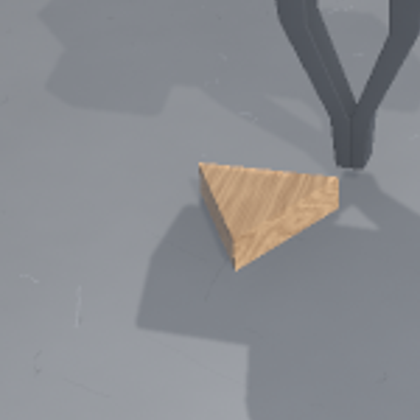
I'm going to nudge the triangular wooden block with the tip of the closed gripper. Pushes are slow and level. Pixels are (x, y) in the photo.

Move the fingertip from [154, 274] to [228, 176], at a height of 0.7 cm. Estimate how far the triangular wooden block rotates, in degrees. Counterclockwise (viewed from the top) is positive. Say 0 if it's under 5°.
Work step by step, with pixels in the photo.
In the photo, it goes mostly up.
The center of mass is at [257, 207].
The push's line passes left of the center of mass.
Pushing up, left of the center of mass, turns it clockwise.
Answer: -29
